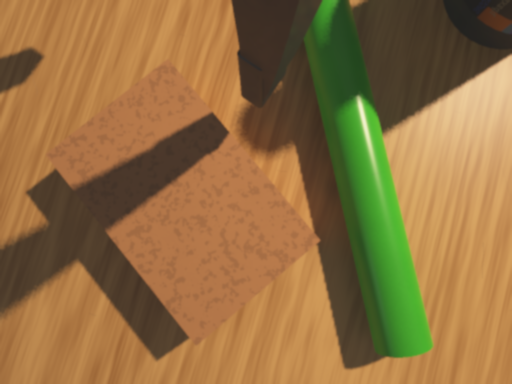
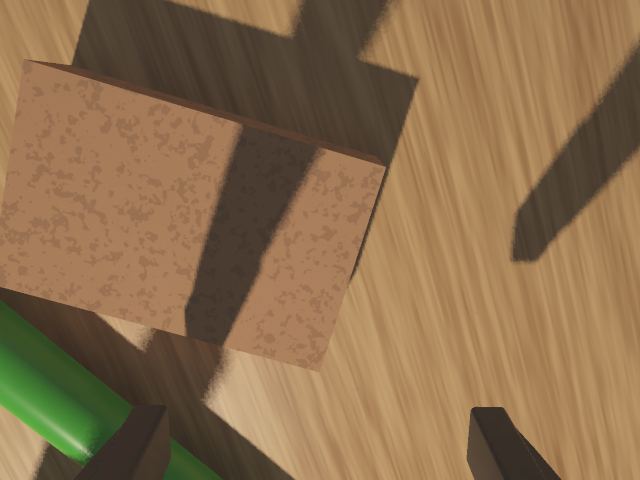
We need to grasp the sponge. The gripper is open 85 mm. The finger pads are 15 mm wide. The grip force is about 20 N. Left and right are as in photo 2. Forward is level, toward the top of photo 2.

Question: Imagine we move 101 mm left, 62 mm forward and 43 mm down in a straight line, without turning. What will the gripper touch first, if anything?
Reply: The sponge
